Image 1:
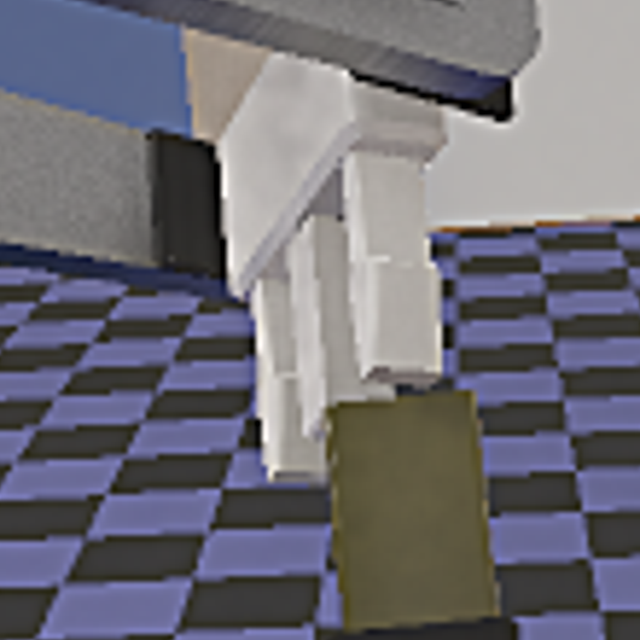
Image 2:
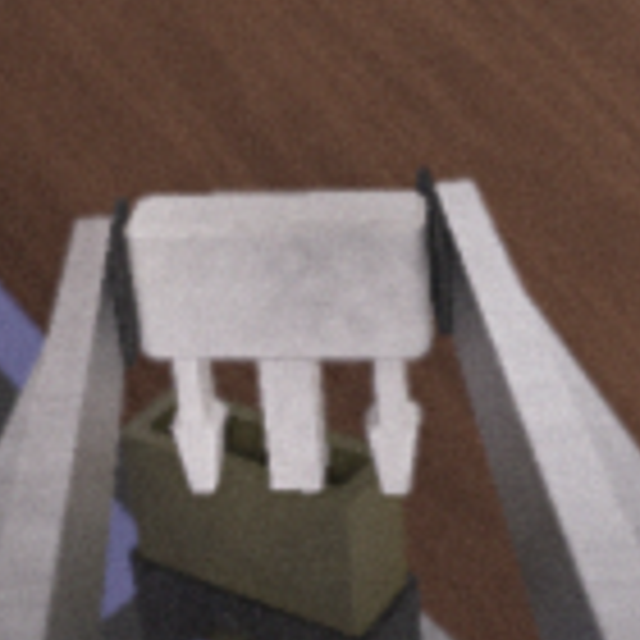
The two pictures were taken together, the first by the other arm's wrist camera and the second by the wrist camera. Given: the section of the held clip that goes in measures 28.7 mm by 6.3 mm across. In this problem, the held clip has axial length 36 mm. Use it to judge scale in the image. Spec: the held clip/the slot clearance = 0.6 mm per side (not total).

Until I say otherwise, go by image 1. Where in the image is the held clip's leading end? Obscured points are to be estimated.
[350, 430]
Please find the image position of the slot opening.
[405, 471]
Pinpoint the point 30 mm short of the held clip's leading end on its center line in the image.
[321, 114]
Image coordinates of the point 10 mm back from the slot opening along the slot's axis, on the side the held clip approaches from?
[395, 368]
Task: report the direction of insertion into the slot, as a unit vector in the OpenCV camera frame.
[0.09, 0.98, -0.20]
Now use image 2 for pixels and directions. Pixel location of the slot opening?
[255, 442]
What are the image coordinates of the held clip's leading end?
[300, 477]
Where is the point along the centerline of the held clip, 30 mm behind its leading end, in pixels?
[278, 254]
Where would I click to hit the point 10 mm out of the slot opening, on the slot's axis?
[247, 374]
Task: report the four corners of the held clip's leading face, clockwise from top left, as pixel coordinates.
[200, 460], [410, 463], [407, 494], [190, 490]
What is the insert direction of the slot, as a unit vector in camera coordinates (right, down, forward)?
[0.10, 0.88, 0.45]
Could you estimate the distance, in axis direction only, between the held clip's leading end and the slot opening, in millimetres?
0.6 mm
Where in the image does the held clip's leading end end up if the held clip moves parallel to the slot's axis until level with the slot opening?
[301, 481]
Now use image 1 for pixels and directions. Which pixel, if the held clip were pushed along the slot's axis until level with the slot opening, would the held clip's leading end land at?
[350, 437]
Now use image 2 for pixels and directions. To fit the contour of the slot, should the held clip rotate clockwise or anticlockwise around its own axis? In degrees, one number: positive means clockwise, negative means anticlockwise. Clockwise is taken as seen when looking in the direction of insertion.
25.2
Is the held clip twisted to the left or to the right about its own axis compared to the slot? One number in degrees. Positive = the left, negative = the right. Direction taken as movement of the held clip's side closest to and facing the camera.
-25.2
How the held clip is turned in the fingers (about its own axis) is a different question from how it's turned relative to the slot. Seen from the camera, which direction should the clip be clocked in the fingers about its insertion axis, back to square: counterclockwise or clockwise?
counterclockwise
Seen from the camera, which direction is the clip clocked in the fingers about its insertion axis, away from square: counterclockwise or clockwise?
clockwise
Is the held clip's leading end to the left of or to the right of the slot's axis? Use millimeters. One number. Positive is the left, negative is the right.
-5.1
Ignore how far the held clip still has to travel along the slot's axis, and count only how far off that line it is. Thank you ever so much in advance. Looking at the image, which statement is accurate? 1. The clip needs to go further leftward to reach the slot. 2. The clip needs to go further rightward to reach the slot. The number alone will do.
1
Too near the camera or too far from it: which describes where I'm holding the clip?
Too near the camera.
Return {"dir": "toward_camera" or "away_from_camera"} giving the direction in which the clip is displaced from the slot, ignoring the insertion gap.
{"dir": "toward_camera"}
